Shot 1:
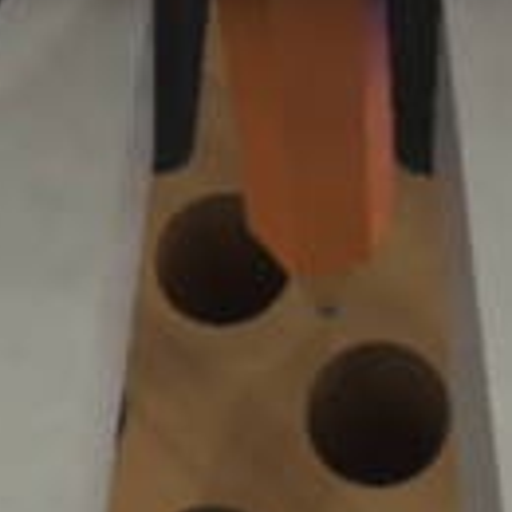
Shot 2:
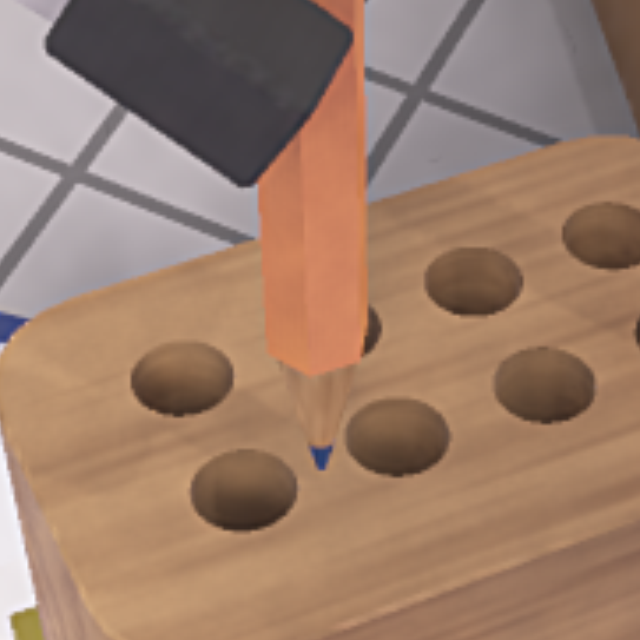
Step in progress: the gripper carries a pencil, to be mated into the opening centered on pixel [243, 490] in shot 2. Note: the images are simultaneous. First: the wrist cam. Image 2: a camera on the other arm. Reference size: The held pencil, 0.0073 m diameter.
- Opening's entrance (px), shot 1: (378, 412)
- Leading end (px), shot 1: (327, 311)
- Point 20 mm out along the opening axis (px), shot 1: (388, 262)
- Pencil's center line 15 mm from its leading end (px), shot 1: (319, 194)
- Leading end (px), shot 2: (321, 467)
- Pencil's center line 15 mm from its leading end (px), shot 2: (316, 316)
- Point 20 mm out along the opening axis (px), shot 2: (226, 293)
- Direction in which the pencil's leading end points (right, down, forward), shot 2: [-0.01, 0.67, 0.74]
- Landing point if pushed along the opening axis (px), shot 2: (322, 480)
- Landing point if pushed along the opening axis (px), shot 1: (327, 321)
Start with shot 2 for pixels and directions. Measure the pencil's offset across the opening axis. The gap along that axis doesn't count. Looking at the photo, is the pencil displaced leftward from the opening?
No
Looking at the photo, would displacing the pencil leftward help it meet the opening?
Yes
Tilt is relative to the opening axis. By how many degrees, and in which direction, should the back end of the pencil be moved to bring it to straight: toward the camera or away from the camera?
1.6°, toward the camera
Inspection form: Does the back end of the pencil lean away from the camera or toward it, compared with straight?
The back end leans 1.6° away from the camera.
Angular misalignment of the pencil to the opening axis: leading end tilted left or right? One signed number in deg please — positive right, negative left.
-0.6
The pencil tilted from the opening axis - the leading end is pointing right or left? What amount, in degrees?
0.6 deg left
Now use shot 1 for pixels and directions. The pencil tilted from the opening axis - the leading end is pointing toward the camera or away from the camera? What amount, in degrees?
0.2 deg away
